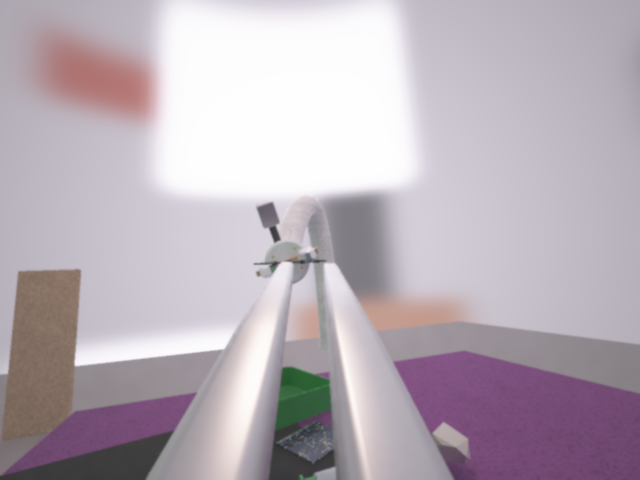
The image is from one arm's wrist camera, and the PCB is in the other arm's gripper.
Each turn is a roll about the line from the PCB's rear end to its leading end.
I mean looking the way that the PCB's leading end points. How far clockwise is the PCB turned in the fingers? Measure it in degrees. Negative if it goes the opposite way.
-19
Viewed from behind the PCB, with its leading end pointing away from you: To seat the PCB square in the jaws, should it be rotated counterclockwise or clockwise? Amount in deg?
19° clockwise
